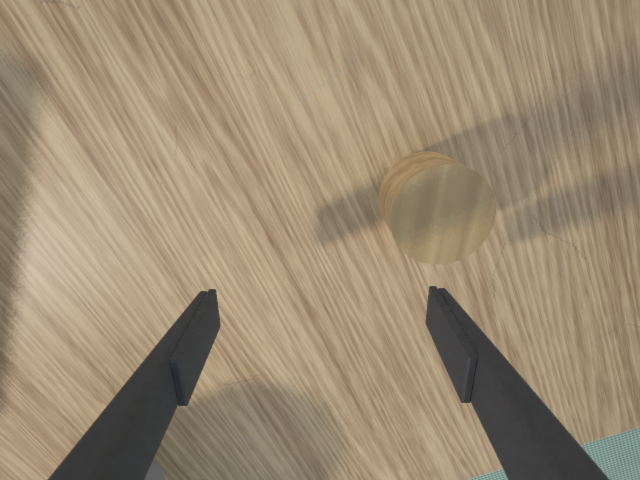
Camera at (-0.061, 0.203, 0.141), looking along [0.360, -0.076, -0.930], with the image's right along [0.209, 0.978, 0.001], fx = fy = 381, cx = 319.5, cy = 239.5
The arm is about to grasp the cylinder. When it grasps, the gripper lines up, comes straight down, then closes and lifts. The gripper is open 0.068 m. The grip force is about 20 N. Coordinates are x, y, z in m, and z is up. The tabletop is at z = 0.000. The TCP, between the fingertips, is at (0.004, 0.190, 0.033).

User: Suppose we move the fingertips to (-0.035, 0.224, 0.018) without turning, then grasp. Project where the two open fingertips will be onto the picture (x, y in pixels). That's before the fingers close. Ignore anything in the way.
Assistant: (296, 159) and (509, 155)

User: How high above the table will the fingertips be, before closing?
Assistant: 0.018 m

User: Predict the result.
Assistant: It slips out as the fingers close.
